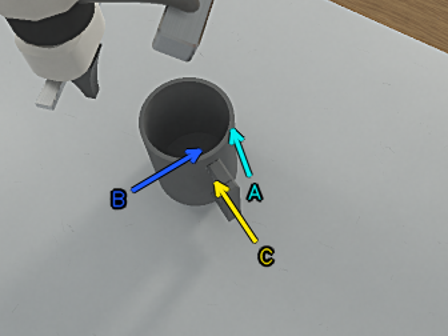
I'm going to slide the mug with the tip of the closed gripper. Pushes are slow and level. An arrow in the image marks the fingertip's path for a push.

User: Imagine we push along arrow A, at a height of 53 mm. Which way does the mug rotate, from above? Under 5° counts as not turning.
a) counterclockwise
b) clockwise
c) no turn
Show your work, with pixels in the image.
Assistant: The push goes from (249, 174) to (232, 130).
In the image, it goes mostly up.
The center of mass is at (197, 153). Projected to the push's height, it's at (195, 148).
The push's line passes right of the center of mass.
Pushing up, right of the center of mass, turns it counterclockwise.
Answer: a
